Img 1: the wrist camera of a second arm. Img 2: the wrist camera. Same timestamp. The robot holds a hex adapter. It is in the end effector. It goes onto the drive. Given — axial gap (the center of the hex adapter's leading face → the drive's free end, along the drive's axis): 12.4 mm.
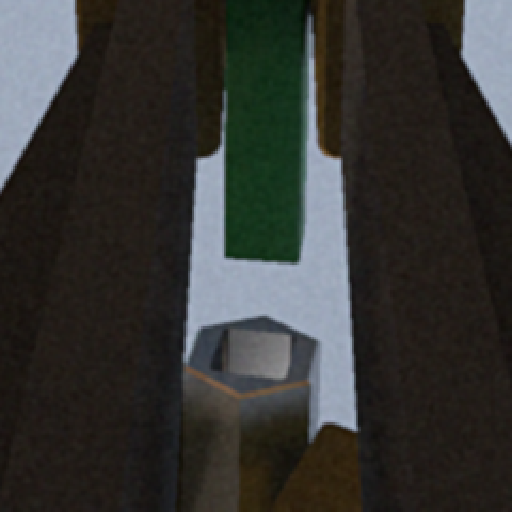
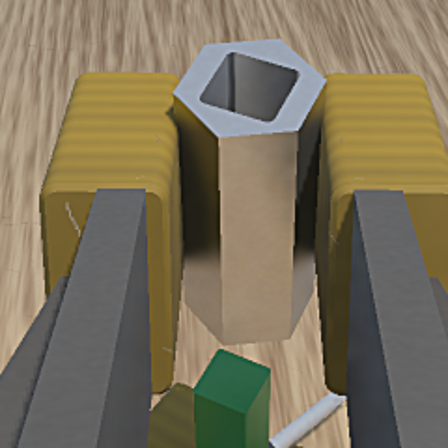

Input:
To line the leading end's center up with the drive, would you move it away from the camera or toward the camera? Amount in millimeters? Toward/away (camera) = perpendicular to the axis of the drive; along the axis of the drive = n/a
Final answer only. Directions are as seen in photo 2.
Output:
Toward, 1 mm
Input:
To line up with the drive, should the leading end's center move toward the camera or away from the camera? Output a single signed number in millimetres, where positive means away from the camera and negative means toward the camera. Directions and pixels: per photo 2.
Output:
-1
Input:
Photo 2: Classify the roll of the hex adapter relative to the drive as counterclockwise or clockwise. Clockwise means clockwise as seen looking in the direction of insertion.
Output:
Counterclockwise
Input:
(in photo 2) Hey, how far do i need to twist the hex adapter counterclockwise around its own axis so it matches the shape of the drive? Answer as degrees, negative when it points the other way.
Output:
-3
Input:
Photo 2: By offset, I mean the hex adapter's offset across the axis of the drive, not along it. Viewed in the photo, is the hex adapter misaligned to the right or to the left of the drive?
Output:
Right
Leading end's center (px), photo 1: [253, 352]
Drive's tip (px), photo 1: [265, 241]
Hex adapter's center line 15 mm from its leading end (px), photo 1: [250, 494]
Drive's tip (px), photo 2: [232, 380]
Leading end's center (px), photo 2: [249, 298]
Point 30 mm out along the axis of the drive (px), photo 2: [230, 186]
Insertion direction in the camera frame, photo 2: [0.00, 0.68, 0.74]
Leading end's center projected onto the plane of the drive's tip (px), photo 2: [249, 371]
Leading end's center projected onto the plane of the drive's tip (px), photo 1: [255, 229]
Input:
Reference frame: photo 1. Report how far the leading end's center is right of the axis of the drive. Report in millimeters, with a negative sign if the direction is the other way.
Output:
-1
